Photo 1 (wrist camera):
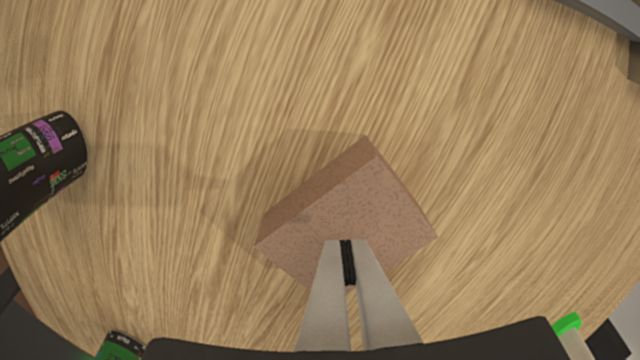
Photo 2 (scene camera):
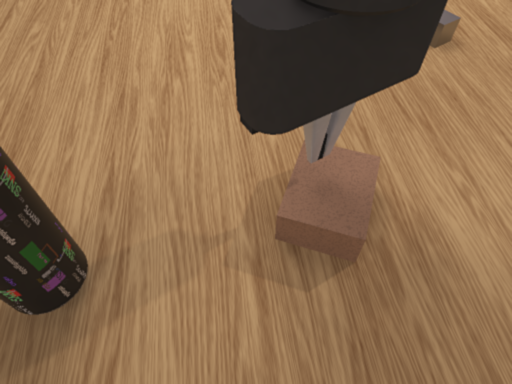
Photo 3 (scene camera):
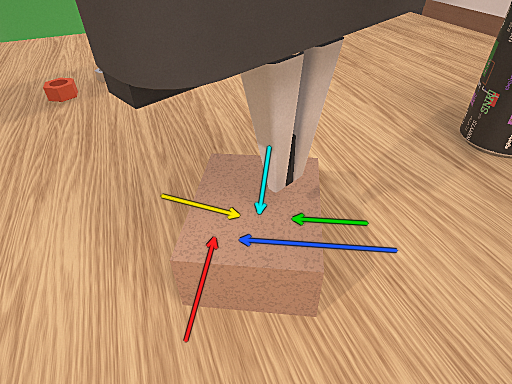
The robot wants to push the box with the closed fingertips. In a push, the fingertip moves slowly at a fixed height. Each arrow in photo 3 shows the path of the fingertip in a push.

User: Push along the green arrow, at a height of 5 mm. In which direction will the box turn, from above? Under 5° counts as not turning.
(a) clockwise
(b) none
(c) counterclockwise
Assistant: c
